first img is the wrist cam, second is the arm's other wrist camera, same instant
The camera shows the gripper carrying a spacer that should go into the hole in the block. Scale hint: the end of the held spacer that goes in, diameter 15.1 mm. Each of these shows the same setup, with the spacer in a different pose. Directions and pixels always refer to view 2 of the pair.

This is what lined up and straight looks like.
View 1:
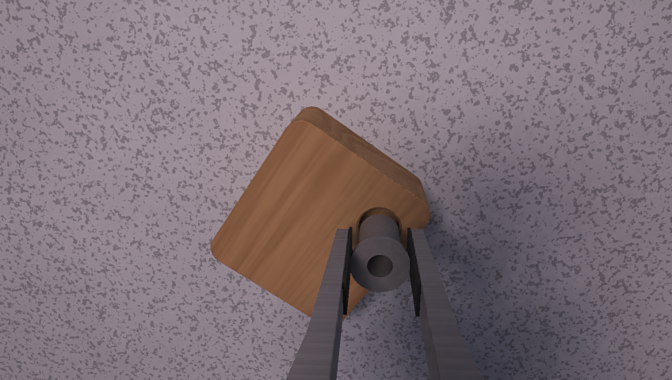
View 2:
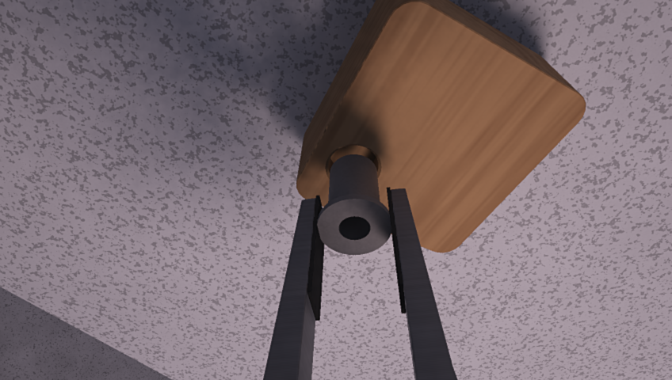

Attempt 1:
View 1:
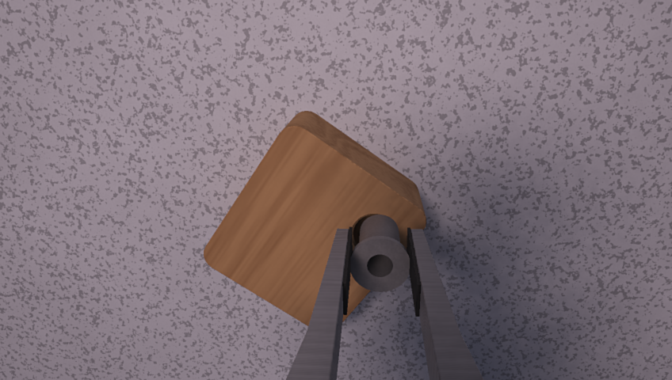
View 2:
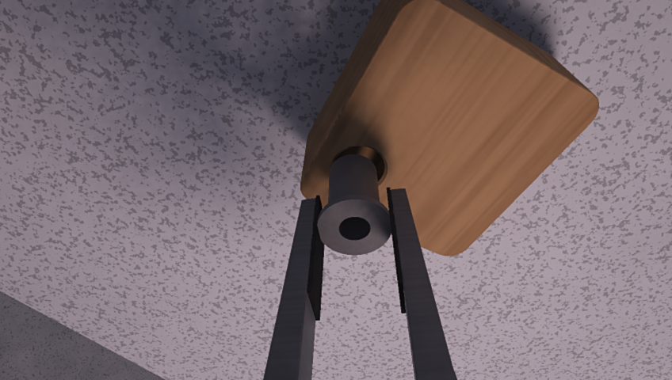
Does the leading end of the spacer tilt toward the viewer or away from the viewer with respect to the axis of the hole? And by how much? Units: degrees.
0°
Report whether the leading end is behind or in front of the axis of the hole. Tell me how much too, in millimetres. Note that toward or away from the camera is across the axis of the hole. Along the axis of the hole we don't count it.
1.5 mm behind
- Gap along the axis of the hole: 0.2 mm

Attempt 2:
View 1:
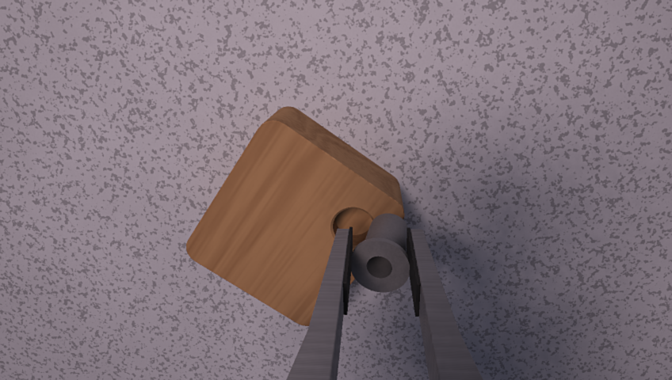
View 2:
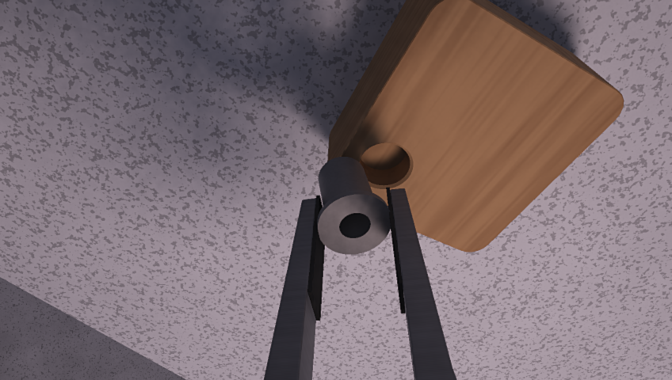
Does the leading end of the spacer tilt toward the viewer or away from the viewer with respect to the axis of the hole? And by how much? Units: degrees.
4° away
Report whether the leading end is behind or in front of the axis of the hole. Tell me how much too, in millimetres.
1.4 mm behind
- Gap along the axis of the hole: 2.8 mm
